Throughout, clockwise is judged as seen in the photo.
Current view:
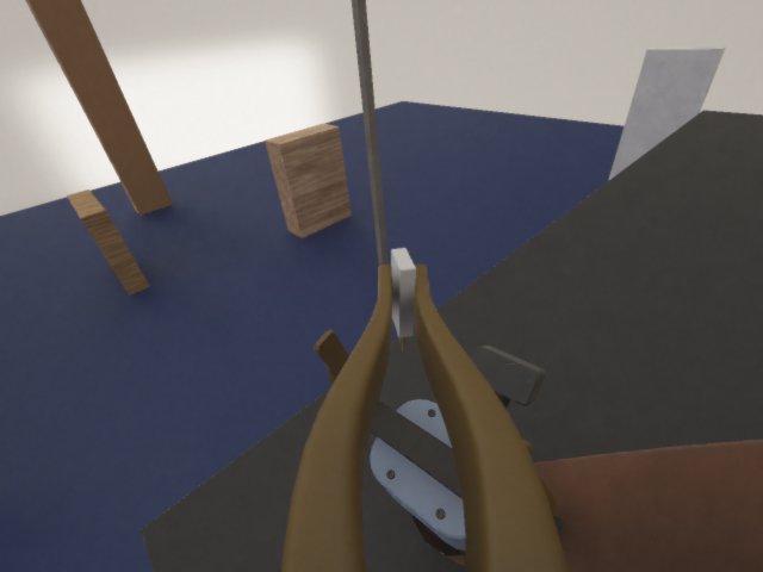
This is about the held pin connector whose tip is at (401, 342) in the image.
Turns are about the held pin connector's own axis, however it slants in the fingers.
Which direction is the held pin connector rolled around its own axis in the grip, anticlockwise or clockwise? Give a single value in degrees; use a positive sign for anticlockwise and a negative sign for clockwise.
+12

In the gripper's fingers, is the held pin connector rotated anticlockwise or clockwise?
anticlockwise
